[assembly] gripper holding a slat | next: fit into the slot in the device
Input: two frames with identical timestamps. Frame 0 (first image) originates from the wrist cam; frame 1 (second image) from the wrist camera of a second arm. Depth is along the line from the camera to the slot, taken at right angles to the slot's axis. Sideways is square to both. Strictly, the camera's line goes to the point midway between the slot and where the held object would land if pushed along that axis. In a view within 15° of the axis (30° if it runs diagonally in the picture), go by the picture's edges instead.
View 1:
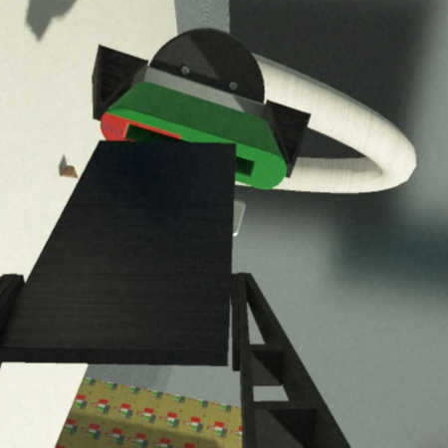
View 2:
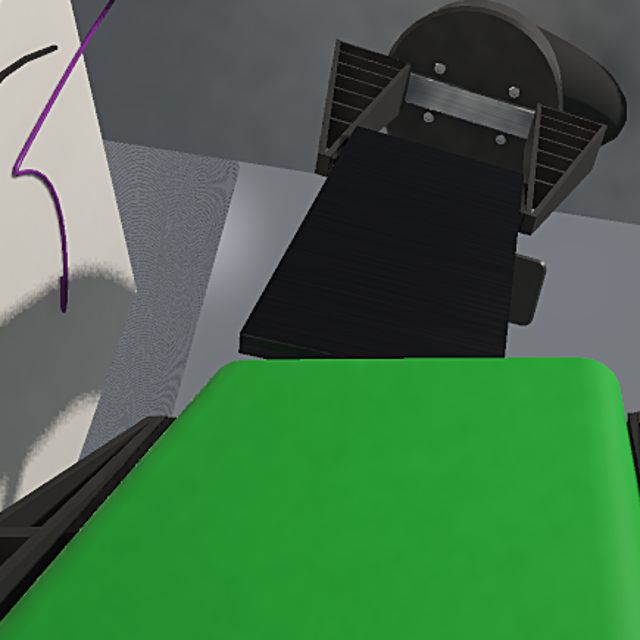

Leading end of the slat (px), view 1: [168, 147]
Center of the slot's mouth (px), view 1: [190, 149]
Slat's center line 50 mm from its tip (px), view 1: [146, 229]
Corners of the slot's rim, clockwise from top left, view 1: [128, 123], [254, 161], [249, 175], [124, 137]
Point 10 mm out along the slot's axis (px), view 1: [189, 156]
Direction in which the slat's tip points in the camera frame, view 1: [0.00, -0.58, 0.81]
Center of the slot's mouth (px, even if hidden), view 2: [406, 392]
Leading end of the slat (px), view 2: [372, 373]
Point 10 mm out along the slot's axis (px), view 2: [415, 366]
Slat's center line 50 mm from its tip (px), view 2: [415, 237]
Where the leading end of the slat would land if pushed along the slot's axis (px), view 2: [362, 397]
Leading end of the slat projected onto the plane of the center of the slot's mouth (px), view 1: [170, 141]

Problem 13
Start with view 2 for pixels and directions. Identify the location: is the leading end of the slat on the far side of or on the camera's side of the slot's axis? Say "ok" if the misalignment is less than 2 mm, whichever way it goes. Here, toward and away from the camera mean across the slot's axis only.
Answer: Far side

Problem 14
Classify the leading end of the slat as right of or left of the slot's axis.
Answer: Left

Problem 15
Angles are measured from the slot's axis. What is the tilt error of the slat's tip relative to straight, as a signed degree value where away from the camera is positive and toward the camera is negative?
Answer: +13.9°

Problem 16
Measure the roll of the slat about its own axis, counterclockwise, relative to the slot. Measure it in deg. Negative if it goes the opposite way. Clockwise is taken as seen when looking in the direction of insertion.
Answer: 17.4

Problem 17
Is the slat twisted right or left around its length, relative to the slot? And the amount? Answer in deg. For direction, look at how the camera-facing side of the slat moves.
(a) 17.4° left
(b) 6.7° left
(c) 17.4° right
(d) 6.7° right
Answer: c

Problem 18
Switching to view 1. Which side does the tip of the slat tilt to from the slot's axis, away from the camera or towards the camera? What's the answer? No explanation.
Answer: Towards

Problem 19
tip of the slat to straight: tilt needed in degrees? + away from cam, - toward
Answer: +14.5°
